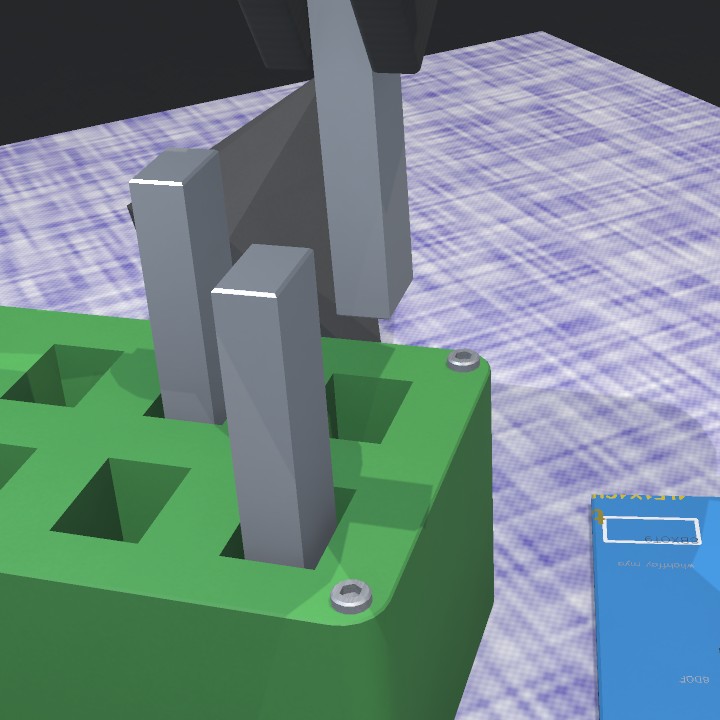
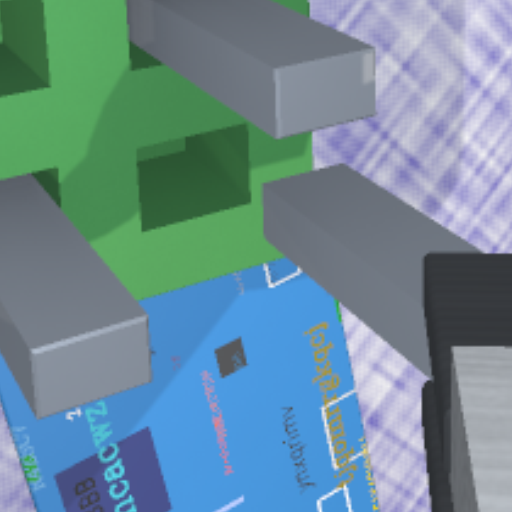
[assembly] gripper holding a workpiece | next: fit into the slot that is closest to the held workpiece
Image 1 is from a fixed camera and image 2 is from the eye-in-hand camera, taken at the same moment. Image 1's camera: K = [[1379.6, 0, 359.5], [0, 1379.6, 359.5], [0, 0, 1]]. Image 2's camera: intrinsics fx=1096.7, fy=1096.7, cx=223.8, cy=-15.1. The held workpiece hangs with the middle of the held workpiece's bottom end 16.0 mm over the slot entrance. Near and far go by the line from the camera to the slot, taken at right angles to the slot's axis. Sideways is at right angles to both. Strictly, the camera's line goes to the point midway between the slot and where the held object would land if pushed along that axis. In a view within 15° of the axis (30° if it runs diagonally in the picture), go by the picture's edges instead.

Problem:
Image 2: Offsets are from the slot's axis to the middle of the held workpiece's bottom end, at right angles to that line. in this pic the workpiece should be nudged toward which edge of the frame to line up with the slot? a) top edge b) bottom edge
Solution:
b

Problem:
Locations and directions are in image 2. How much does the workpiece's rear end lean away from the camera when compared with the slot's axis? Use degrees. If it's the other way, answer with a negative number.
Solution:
-1

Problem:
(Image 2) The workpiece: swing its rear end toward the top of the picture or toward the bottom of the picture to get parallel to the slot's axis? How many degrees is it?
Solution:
0°

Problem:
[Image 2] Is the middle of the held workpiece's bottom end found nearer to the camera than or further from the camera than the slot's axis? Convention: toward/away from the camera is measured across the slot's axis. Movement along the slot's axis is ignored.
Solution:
further

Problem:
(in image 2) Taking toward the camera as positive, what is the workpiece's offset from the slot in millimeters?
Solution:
-9.5 mm

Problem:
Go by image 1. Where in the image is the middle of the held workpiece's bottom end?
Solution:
x=376, y=298

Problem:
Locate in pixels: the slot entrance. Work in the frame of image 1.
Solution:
x=355, y=407

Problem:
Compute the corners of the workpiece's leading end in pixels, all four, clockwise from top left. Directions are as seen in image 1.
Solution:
x=364, y=278, x=410, y=281, x=388, y=319, x=340, y=315

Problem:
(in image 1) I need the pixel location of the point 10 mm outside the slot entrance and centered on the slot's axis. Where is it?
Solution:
x=352, y=359

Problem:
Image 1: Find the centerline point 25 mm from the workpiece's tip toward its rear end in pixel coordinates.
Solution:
x=366, y=172

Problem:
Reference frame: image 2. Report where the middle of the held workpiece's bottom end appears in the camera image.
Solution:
x=302, y=199

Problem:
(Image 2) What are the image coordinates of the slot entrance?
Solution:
x=195, y=176

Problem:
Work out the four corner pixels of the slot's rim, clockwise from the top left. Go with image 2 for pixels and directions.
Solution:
x=135, y=148, x=247, y=122, x=250, y=203, x=141, y=232

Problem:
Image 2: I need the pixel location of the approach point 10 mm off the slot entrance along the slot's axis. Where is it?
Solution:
x=220, y=197

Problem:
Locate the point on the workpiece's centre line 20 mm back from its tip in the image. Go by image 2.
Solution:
x=367, y=246

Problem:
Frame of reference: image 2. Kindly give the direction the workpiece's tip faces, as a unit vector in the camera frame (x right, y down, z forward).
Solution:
[-0.44, -0.20, 0.88]

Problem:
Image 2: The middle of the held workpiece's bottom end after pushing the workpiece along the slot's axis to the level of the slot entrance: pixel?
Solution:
x=258, y=166

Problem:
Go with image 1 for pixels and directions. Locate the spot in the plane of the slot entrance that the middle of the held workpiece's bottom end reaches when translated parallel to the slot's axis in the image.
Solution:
x=380, y=373
